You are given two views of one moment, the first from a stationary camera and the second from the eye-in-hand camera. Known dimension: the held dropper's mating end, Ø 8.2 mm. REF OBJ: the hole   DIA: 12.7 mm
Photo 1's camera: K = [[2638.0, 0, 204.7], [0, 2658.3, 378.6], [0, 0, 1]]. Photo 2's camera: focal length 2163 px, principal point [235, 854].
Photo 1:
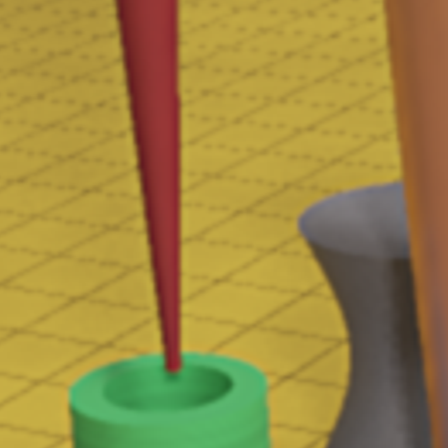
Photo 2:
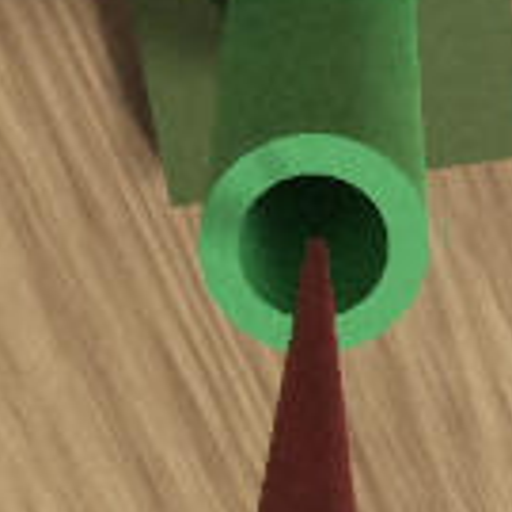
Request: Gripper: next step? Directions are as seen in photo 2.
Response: It's lined up and straight, so push it straight in.
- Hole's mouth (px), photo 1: [167, 387]
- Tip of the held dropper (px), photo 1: [173, 369]
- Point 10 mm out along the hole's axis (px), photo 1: [160, 288]
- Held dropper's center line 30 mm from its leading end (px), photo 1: [151, 63]
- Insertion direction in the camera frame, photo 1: [0.06, 0.93, 0.36]
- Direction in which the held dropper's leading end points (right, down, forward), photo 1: [0.06, 0.93, 0.36]
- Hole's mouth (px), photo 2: [312, 248]
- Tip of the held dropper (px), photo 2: [316, 246]
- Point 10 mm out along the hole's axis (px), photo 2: [311, 302]
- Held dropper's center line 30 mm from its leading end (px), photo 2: [309, 427]
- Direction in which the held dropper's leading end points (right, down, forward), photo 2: [0.04, -0.64, 0.76]
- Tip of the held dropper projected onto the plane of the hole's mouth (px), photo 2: [316, 238]
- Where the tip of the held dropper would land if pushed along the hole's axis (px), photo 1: [174, 384]
